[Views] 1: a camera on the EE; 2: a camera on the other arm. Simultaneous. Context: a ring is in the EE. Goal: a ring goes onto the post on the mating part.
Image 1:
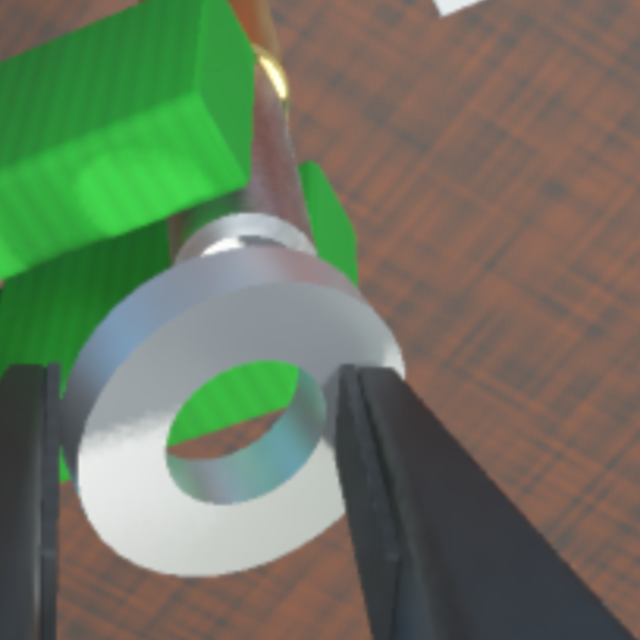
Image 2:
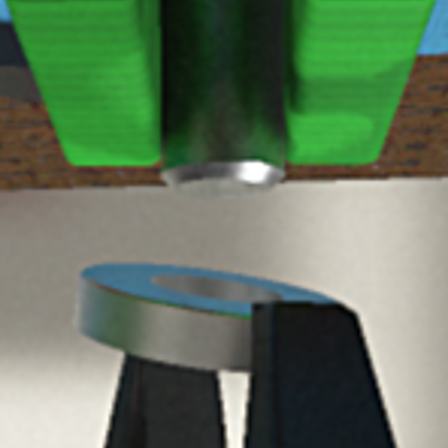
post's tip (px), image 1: (247, 286)
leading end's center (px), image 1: (220, 391)
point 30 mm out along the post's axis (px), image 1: (288, 541)
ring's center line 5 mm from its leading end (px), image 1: (245, 431)
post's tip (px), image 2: (223, 188)
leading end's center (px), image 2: (216, 288)
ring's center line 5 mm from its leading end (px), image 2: (209, 337)
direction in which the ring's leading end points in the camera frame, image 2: [0.14, -0.96, -0.23]
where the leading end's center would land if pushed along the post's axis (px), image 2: (215, 181)
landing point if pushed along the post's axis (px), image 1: (211, 311)
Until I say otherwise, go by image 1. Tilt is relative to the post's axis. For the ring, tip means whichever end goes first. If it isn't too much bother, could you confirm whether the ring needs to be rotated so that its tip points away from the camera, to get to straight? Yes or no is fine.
Yes
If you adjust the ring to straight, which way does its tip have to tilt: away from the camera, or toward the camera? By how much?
Away from the camera, 4 degrees
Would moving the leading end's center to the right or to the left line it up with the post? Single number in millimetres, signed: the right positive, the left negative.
3
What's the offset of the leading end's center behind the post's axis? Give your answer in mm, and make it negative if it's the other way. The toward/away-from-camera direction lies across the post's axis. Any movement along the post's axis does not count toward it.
2
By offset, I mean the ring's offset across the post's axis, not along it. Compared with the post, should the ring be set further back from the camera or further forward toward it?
Further forward
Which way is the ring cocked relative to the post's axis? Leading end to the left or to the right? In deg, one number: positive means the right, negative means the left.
-17
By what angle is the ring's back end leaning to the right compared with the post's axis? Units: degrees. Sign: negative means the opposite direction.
17
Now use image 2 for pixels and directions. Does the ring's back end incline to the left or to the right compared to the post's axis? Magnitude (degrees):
9° left
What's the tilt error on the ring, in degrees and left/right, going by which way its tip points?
9° right
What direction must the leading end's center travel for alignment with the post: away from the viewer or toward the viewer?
away
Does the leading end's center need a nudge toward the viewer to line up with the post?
no
